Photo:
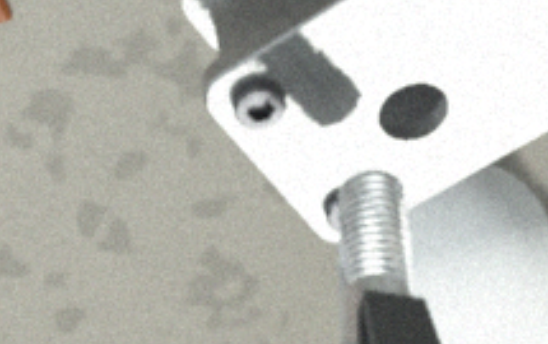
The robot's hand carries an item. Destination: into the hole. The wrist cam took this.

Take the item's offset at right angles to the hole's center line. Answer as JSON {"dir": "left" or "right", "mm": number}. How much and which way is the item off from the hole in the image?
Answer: {"dir": "left", "mm": 7.4}
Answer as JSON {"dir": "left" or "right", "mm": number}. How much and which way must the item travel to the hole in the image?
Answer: {"dir": "right", "mm": 7.4}
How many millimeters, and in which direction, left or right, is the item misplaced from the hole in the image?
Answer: 7.4 mm, left
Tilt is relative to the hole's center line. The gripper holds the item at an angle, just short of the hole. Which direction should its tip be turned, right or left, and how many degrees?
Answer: Left, 11 degrees
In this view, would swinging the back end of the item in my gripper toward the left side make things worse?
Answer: Yes
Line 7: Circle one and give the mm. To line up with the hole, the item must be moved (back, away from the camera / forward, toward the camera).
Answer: Forward, toward the camera, 1.4 mm
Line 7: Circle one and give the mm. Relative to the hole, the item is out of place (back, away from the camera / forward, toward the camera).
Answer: Back, away from the camera, 1.4 mm
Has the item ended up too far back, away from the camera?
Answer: Yes
